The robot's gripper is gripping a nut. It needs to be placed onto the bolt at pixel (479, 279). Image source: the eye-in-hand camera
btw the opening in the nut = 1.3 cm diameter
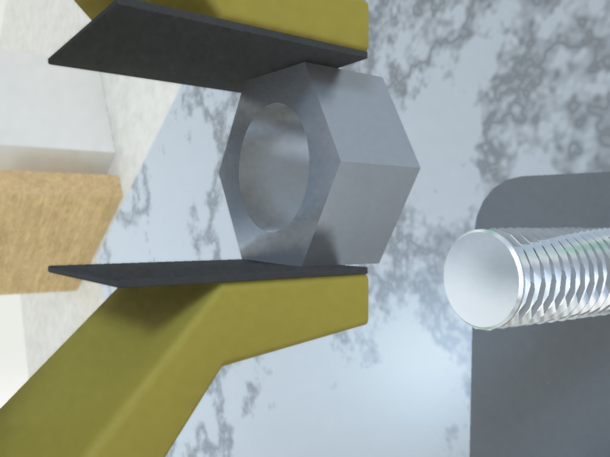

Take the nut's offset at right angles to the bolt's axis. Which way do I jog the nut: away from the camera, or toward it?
toward
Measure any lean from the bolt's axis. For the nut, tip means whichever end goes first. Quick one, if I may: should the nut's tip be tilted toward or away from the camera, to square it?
Toward
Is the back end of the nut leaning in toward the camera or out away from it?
toward
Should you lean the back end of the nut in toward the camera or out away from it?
away
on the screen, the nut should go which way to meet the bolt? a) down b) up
a
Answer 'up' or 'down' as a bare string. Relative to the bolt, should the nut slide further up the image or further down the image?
down
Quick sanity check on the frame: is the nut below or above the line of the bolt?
Above
